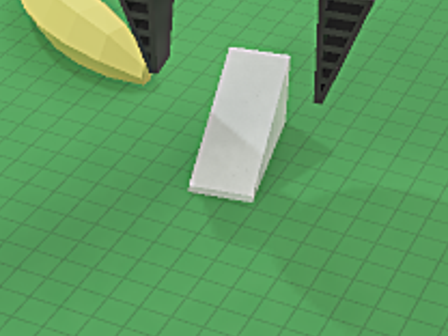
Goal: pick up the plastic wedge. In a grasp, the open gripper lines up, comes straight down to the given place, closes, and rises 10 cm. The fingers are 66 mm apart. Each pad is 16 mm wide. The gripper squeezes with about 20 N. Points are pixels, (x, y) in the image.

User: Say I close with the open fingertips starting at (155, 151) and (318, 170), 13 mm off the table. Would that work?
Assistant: No.
